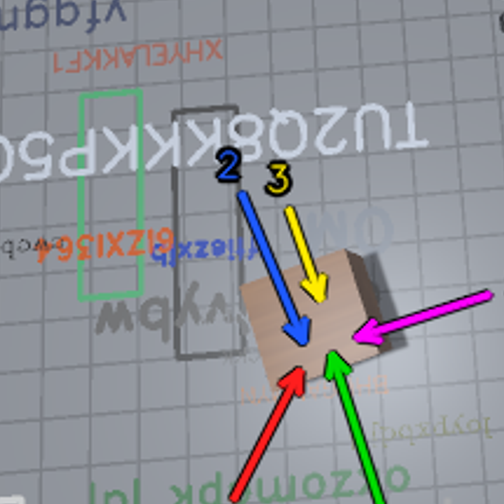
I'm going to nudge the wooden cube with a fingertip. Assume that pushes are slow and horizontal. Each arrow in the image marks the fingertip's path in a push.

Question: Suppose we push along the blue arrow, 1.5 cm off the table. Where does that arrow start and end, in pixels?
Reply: From (242, 194) to (303, 341)

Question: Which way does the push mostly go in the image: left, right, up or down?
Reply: down

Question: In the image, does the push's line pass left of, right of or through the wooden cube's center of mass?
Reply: Left of it

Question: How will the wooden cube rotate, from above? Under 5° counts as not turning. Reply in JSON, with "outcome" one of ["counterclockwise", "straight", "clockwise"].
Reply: {"outcome": "counterclockwise"}
